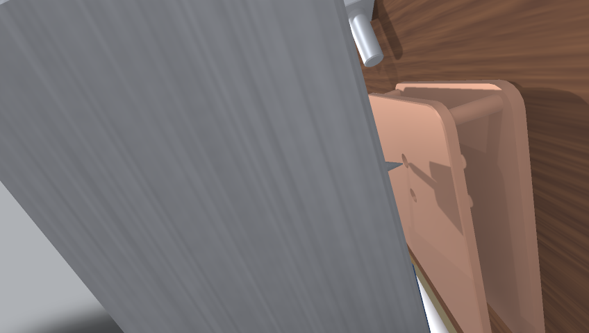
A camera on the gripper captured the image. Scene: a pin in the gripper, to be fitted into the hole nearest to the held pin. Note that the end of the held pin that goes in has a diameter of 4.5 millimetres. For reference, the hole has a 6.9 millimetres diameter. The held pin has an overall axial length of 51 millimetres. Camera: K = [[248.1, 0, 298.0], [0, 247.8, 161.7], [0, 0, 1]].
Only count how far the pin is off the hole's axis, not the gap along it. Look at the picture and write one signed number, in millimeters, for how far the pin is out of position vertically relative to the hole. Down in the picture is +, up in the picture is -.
+0.9 mm
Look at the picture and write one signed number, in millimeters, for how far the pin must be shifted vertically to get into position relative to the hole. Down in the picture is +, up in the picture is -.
-0.9 mm
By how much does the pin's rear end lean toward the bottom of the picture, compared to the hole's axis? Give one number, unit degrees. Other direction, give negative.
-8
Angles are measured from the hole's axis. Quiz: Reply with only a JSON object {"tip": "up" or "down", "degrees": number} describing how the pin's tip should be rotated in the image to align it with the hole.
{"tip": "up", "degrees": 8}
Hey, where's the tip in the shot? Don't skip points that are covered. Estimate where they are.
(402, 163)
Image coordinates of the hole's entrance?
(405, 160)
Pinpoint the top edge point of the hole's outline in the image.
(402, 153)
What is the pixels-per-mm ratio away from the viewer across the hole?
0.6
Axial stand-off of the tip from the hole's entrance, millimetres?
1.8 mm
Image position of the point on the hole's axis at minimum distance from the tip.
(400, 162)
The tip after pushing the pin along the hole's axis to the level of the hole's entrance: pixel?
(406, 162)
